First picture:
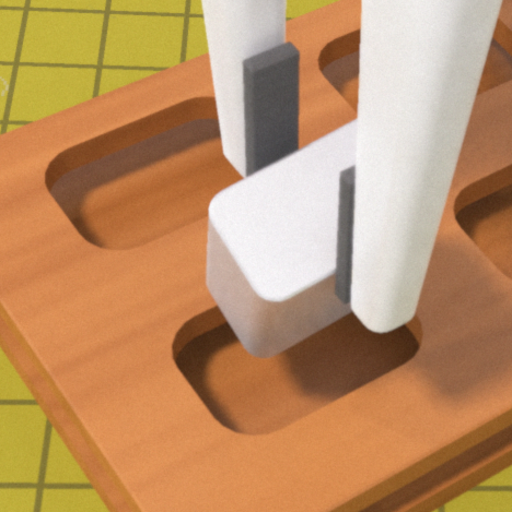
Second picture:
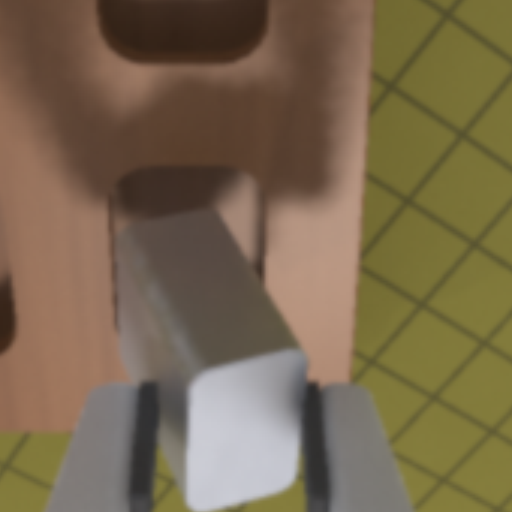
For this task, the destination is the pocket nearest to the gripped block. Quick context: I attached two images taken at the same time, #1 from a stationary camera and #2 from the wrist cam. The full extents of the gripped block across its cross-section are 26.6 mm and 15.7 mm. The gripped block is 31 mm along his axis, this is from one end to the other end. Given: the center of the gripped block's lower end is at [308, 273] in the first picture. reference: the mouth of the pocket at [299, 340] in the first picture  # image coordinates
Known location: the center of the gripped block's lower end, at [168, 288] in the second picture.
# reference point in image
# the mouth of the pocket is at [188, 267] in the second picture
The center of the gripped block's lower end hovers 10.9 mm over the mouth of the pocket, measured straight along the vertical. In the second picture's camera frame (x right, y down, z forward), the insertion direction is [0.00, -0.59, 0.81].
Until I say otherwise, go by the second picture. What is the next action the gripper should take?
Tilt the gripped block's tail end 21° left and 7° closer to the camera, pivoting on its leading end. Then slide it straight in.
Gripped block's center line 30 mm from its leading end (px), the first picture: [326, 205]
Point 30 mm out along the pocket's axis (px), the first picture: [300, 203]
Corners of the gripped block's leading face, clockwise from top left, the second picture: [112, 225], [222, 203], [218, 344], [119, 367]
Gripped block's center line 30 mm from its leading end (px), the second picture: [245, 434]
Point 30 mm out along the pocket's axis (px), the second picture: [181, 383]
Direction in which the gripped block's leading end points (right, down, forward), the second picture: [-0.35, -0.67, 0.65]
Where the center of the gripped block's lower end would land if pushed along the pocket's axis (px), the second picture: [172, 250]
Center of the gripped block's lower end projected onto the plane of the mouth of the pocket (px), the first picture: [307, 320]
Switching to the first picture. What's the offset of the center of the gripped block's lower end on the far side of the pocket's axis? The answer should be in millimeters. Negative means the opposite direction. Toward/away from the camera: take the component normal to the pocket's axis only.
3.6
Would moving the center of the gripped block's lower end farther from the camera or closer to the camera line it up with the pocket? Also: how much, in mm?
Closer, 3.6 mm
